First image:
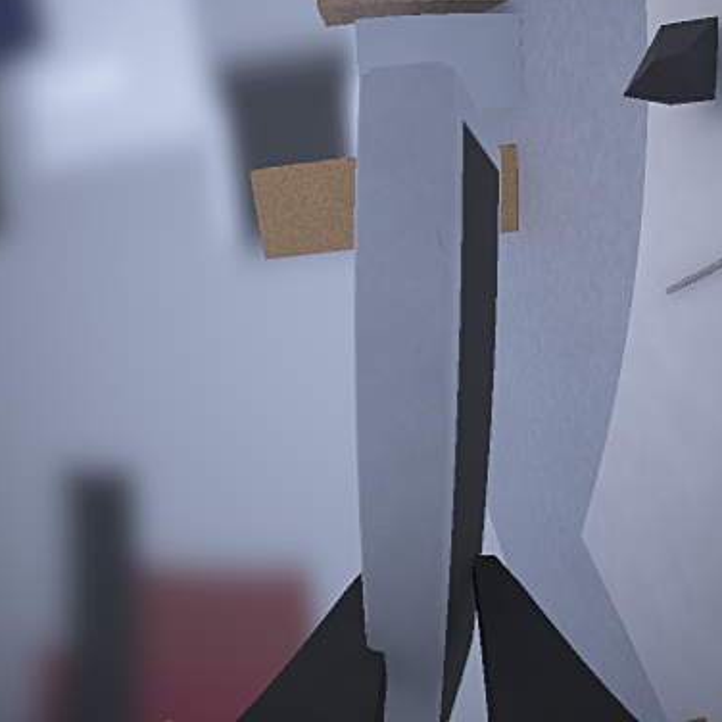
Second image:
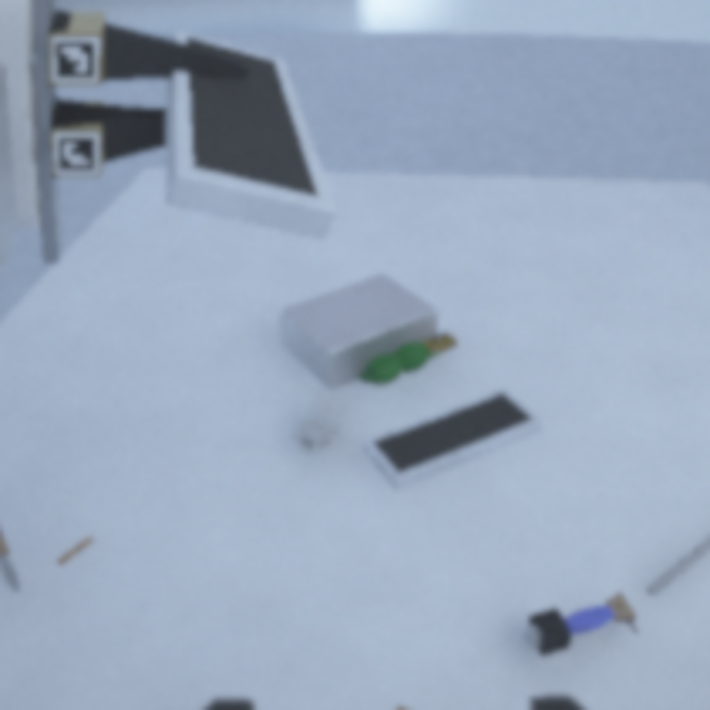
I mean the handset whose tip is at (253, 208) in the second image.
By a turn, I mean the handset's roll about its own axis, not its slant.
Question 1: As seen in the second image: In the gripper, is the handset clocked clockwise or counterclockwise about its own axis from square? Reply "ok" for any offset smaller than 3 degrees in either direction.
clockwise

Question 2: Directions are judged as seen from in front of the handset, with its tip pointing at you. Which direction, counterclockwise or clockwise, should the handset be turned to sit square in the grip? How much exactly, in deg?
14 degrees counterclockwise
